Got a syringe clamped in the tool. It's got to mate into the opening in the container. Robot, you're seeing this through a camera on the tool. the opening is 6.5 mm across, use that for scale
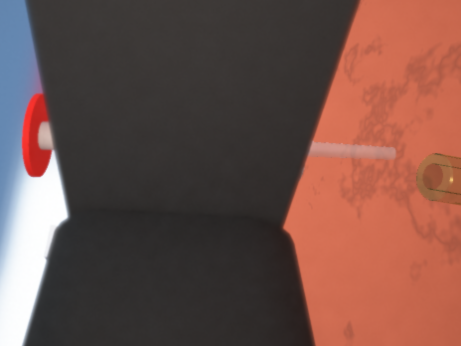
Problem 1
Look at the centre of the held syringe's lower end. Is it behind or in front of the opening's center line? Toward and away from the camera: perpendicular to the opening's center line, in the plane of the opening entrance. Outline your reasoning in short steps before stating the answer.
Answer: Tip at [393, 153], opening at [432, 176]
Gap along the axis ≈ 8.8 mm
Pushed straight in, it lands at [424, 159]
Its miss has a component of 11.4 px away from the viewer
Scale that way ≈ 3.0 px/mm
Offset = 11.4 / 3.0 = 3.8 mm
=> Behind
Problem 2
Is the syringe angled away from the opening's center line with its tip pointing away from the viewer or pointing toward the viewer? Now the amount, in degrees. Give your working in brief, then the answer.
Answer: If it were straight, the syringe would be seen about 54° from end-on
It's seen about 63° from end-on
Its back end leans 63 - 54 = 9° away from the viewer, so its tip points toward the viewer
=> 9° toward
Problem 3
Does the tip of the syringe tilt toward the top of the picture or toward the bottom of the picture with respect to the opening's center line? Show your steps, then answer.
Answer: Tip at [393, 153]
50 mm back along its center line: [192, 143]
If it were straight, that would be at [200, 118]
The difference has a component of 25.9 px toward the bottom of the picture
At about 4.15 px/mm, that's 25.9 / 4.15 = 6.2 mm
Its back end leans asin(6.2 / 50) = 7° that way, so its tip points toward the top of the picture
=> Up
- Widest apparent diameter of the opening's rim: 26 px
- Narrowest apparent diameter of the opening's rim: 20 px
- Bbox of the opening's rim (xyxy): [422, 163, 443, 189]
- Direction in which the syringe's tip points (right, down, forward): [1.00, 0.05, -0.01]
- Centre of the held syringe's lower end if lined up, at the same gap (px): [400, 170]
